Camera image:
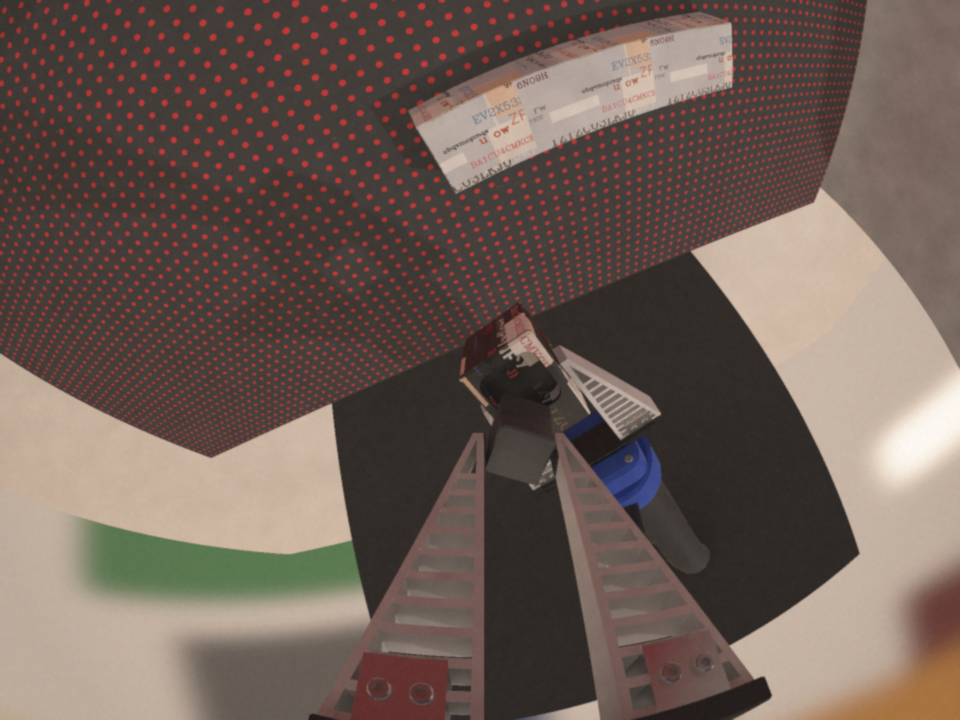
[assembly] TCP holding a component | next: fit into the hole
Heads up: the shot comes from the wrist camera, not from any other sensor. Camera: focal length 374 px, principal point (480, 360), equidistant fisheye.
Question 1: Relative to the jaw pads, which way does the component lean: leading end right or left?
right
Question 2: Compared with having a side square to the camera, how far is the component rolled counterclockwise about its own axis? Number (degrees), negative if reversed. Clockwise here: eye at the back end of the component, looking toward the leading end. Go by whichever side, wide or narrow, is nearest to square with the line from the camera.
-20
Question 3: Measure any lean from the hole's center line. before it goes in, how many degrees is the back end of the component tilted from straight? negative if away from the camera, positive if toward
+7°
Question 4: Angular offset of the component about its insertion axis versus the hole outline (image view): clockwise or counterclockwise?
counterclockwise
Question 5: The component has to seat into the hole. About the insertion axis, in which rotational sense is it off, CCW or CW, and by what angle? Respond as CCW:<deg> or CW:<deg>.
CCW:36
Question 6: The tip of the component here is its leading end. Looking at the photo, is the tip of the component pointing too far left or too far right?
It's pointing too far right.
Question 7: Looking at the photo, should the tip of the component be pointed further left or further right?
It should be pointed further left.
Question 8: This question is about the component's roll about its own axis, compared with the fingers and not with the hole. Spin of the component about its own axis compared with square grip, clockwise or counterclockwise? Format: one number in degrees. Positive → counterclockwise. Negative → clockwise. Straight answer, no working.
-16
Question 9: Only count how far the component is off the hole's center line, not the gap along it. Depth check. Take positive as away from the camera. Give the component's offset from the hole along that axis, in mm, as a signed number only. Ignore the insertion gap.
+10.5
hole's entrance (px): (521, 389)
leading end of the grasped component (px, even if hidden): (519, 420)
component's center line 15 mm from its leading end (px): (519, 439)
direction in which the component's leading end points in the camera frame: [0.09, -0.32, 0.94]
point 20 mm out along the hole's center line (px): (525, 416)
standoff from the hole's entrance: 6.7 mm
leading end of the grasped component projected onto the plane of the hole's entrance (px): (518, 411)
